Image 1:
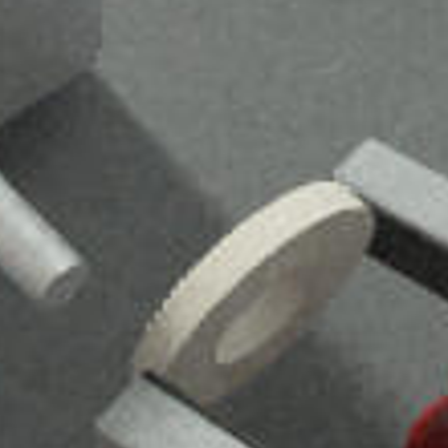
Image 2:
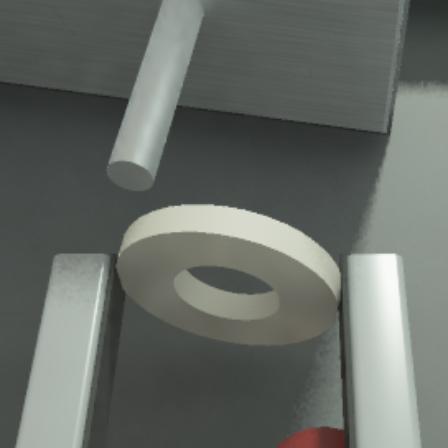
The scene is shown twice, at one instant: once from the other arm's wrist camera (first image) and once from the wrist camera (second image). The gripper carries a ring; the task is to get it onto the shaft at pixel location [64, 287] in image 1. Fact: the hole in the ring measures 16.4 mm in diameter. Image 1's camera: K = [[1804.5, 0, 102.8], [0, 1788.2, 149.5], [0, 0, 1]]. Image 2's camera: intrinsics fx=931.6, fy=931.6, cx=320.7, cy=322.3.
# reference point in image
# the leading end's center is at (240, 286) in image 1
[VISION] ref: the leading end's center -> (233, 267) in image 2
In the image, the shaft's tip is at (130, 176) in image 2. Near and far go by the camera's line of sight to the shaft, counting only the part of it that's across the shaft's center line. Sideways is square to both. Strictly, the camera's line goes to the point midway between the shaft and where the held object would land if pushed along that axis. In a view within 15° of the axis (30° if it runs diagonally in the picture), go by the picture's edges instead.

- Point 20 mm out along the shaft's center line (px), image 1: (180, 407)
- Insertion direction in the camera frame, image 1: [-0.64, -0.63, 0.43]
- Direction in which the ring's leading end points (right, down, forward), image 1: [-0.64, -0.66, 0.40]
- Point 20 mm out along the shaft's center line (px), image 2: (96, 284)
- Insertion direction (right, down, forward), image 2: [0.15, -0.86, 0.49]
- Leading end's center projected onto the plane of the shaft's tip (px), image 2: (245, 212)
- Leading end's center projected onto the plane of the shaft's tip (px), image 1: (180, 228)

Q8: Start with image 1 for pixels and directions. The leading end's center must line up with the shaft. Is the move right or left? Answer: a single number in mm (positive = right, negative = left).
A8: -14.6

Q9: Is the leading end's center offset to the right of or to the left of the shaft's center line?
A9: Right

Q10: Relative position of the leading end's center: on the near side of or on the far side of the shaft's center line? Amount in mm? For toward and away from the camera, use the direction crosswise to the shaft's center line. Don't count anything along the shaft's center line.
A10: 11.9 mm to the far side

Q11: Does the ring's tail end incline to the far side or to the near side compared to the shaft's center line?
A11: Far side

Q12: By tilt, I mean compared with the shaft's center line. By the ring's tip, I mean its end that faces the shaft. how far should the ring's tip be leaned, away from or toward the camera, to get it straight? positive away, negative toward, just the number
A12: +2°
